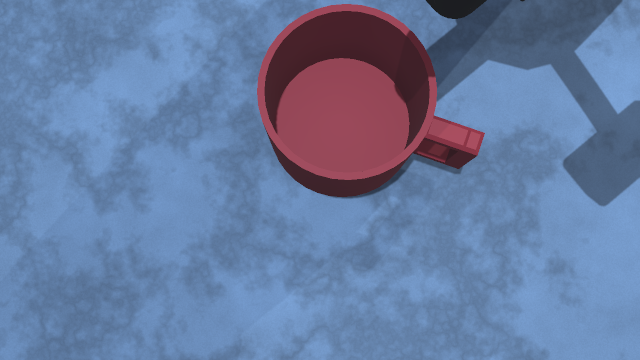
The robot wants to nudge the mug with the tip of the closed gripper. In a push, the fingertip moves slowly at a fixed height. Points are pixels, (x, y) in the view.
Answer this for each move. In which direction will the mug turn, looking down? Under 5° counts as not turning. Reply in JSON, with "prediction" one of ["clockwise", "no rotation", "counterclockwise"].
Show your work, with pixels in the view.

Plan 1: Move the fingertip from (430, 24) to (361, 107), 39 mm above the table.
Center of mass: (353, 115)
Looking along the push, its line passes 1 mm left of the center of mass.
That leaves almost no lever to turn it.
Answer: {"prediction": "no rotation"}
